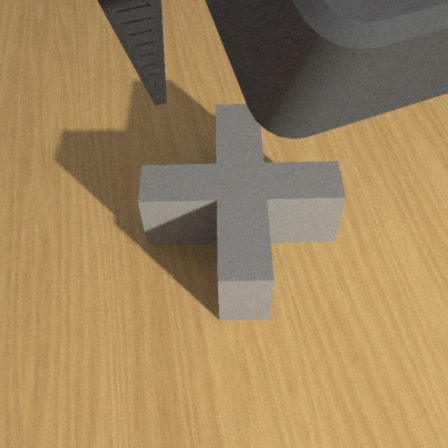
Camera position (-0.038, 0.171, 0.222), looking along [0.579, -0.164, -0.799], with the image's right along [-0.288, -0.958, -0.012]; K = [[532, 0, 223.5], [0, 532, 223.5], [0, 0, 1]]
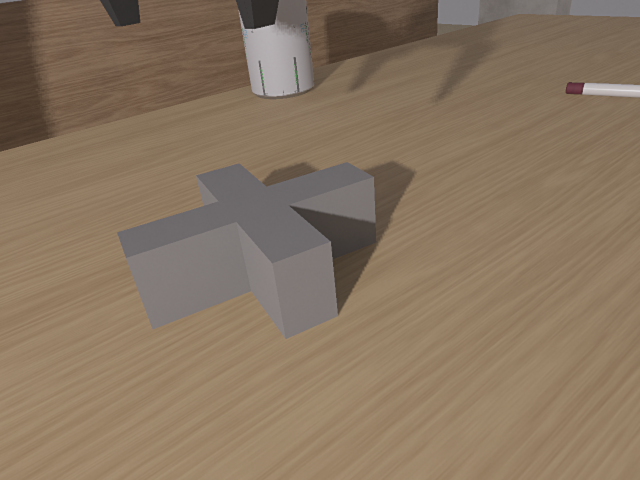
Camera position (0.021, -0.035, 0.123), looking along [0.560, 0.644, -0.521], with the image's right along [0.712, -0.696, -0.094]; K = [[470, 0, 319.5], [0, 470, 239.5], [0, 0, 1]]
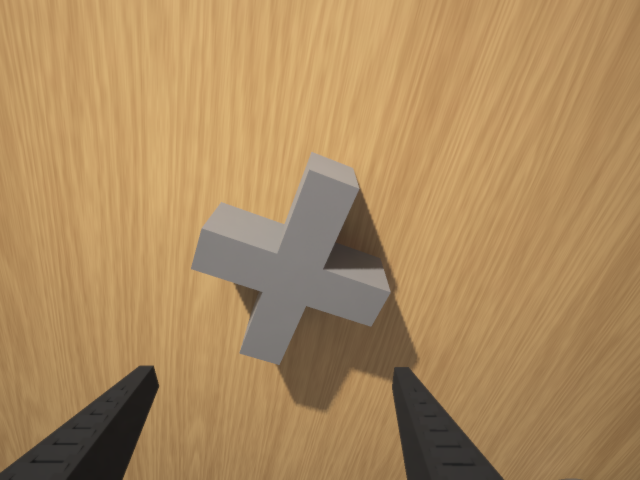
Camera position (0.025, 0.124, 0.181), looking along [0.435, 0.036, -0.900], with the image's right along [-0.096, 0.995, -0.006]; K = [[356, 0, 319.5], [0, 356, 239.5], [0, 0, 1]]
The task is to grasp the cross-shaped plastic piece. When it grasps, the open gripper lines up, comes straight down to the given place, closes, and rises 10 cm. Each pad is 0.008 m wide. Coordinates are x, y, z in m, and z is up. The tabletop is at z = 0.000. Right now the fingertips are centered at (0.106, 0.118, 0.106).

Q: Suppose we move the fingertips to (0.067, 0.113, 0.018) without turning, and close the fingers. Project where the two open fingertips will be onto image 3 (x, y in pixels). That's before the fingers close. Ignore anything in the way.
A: (217, 163) and (364, 164)

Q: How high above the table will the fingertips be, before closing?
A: 0.018 m

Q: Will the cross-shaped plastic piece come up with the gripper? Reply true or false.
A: true
